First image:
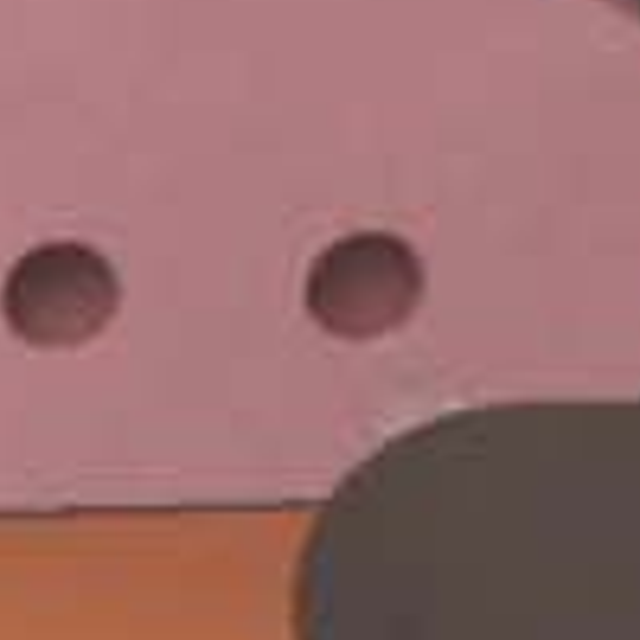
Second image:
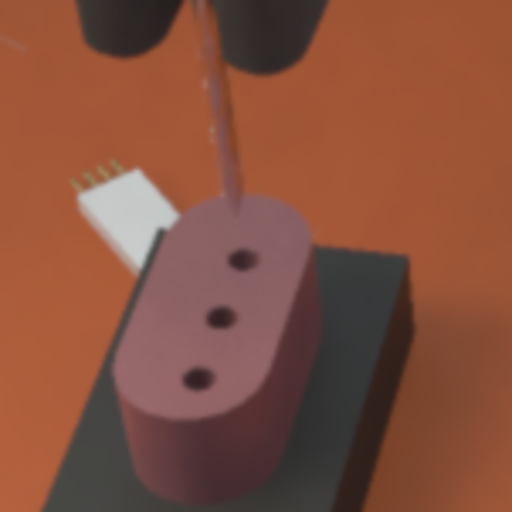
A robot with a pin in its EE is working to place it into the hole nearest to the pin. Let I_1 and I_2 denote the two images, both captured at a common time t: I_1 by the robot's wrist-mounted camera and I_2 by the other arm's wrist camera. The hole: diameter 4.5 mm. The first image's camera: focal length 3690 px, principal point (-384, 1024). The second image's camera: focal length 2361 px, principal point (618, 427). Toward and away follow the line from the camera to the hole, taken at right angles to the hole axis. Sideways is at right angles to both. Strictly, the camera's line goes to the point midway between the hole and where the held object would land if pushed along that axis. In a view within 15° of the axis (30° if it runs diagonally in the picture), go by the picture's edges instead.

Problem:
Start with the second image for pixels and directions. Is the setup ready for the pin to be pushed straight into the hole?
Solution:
Yes. It's lined up and straight, so slide it straight in.
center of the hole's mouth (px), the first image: (365, 289)
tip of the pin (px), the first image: (397, 378)
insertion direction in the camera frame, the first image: [0.00, -0.55, 0.83]
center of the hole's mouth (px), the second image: (243, 258)
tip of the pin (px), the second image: (236, 216)
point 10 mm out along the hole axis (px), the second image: (235, 206)
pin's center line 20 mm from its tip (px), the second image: (219, 104)
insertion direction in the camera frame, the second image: [-0.01, 0.67, 0.74]
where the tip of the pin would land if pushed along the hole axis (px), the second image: (243, 260)
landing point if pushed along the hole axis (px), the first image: (359, 289)
